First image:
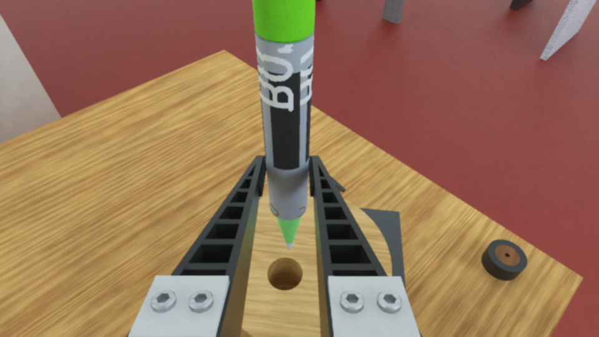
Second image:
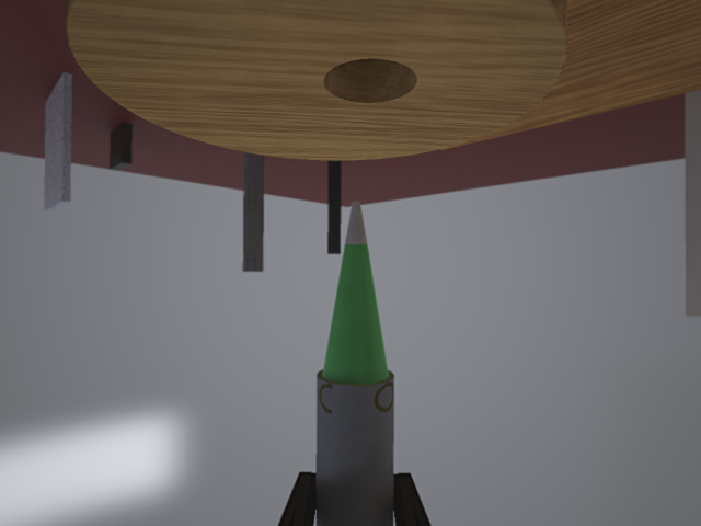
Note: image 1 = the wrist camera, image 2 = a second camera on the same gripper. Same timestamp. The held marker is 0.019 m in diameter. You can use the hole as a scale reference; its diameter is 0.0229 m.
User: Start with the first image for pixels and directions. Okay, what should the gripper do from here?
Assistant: Shift the held marker 3 mm to the left. Then guide it straight in.
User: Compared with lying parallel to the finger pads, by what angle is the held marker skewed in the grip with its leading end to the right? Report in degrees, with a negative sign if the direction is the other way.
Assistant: 0
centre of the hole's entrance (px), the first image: x=284, y=273
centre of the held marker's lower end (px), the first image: x=289, y=249
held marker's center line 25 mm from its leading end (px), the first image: x=288, y=224
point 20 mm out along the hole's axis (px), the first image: x=284, y=257
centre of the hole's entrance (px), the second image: x=370, y=83
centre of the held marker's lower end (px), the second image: x=356, y=201
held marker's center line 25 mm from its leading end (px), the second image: x=355, y=303
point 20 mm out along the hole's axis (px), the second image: x=369, y=164
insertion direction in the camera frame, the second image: [0.01, -1.00, 0.01]
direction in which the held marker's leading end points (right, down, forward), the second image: [0.01, -1.00, 0.01]
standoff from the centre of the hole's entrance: 29 mm
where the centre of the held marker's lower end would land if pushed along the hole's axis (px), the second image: x=357, y=84
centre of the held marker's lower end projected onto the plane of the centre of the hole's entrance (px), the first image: x=289, y=272
